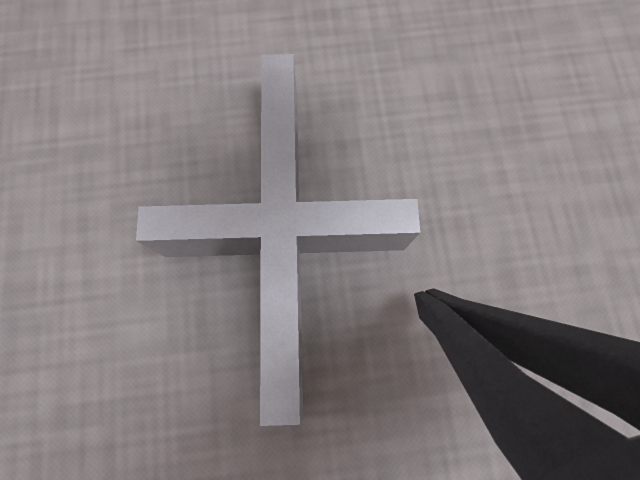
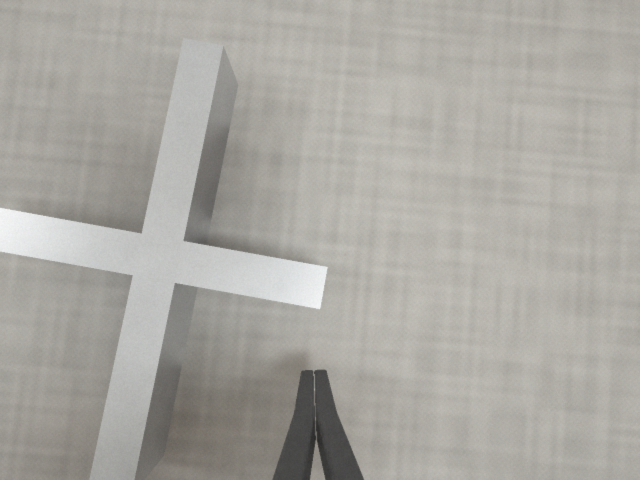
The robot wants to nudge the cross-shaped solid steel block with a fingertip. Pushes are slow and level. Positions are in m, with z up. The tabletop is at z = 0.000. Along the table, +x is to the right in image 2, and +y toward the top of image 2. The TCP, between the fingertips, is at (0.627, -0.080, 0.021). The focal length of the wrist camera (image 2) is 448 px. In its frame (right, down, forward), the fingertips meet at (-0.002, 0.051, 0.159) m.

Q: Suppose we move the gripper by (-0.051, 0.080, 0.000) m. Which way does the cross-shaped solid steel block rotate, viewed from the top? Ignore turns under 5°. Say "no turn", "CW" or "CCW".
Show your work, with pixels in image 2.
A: The push goes from (314, 384) to (176, 162).
In image 2, it goes mostly up.
The center of mass is at (173, 259). Projected to the push's height, it's at (168, 259).
The push's line passes right of the center of mass.
Pushing up, right of the center of mass, turns it counterclockwise.
Answer: CCW

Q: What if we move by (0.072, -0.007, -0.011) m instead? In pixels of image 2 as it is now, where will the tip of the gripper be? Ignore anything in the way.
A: (503, 394)

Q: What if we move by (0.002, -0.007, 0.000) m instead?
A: (319, 404)

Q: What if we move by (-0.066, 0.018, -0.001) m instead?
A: (130, 332)

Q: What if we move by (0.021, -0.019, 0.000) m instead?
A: (373, 438)
